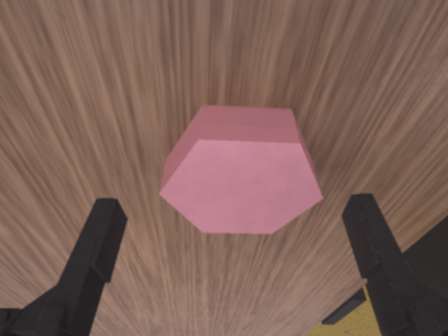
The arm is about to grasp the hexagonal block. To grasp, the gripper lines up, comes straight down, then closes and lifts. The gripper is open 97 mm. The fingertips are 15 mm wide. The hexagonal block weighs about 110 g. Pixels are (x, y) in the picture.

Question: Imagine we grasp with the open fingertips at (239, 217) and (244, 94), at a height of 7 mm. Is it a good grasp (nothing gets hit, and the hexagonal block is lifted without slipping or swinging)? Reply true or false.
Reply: true
